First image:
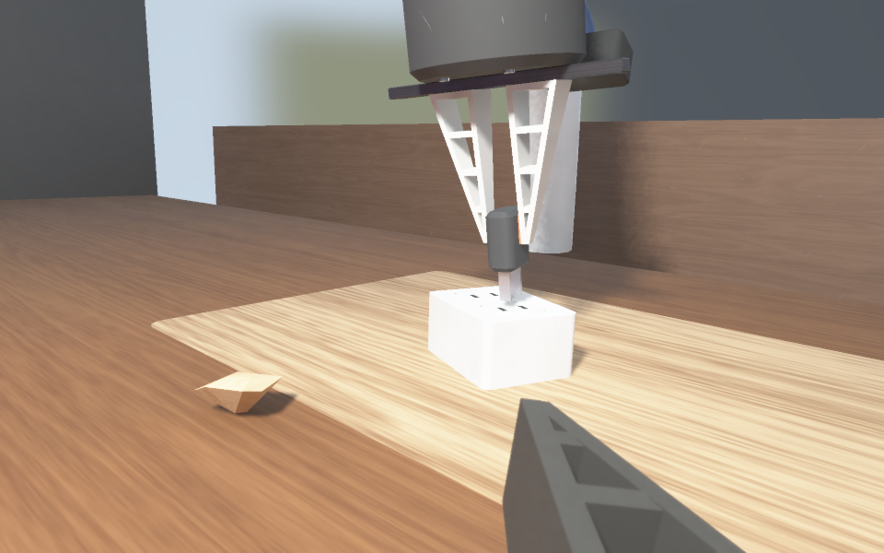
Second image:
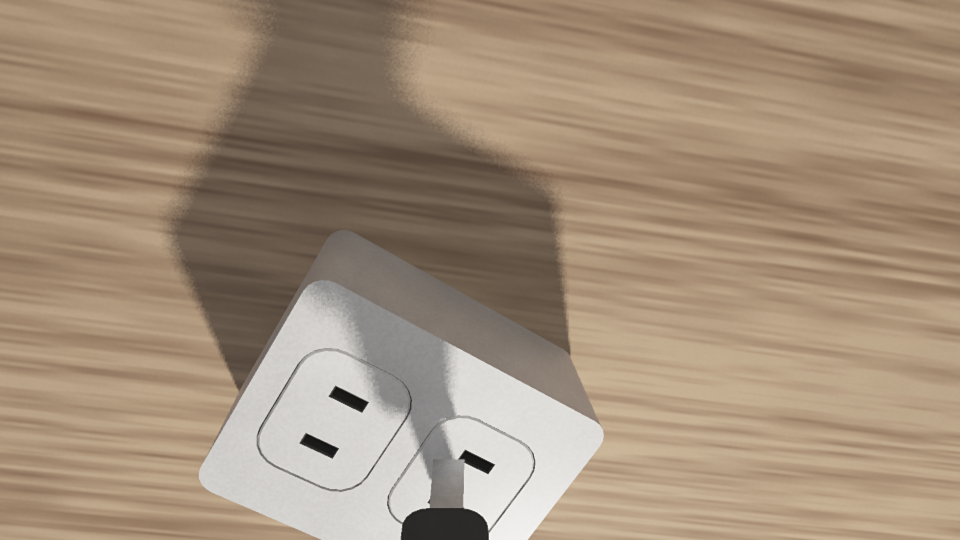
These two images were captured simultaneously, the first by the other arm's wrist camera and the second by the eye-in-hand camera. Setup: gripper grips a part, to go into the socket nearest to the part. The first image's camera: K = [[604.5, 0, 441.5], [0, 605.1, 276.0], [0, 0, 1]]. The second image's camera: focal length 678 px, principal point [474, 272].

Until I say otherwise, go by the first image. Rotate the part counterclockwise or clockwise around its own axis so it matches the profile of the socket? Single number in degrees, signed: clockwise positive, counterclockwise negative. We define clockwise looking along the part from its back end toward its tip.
32

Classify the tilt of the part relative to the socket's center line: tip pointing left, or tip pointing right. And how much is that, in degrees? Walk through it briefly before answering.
Tip at [511, 297]
30 mm back along its center line: [508, 242]
If it were straight, that would be at [514, 241]
The difference has a component of 6.0 px left
At about 1.93 px/mm, that's 6.0 / 1.93 = 3.1 mm
Its back end leans asin(3.1 / 30) = 6° that way, so its tip points right
Final answer: 6° right

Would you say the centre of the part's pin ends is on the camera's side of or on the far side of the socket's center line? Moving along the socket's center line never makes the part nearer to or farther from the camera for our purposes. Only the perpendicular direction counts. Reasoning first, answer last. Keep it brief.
The first image: tip at [511, 297], socket at [512, 308]
The second image: tip at [449, 485], socket at [461, 483]
Let g be the gap along the axis, d the offset away from the first image's camera, and s the offset to the right in the first image
s ≈ -1.0 mm
In the first image it looks 5.6 mm out along the axis: 0.97 g + 0.25 d = 5.6
In the second image it looks 0.0 mm out along the axis: 0.6 g - 0.74 d - 0.3 s = 0.0
Solving: g = 4.7 mm, d = 4.2 mm
Final answer: far side

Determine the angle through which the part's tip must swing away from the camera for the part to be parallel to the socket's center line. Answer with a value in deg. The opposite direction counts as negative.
-3
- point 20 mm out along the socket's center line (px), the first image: [514, 270]
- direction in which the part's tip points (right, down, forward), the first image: [0.08, 0.97, 0.24]
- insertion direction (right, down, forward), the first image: [-0.03, 0.98, 0.20]
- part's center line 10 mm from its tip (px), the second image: [447, 521]
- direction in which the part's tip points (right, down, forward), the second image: [0.00, -0.43, 0.90]
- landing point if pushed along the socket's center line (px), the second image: [448, 471]
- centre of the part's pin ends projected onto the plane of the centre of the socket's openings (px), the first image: [510, 306]
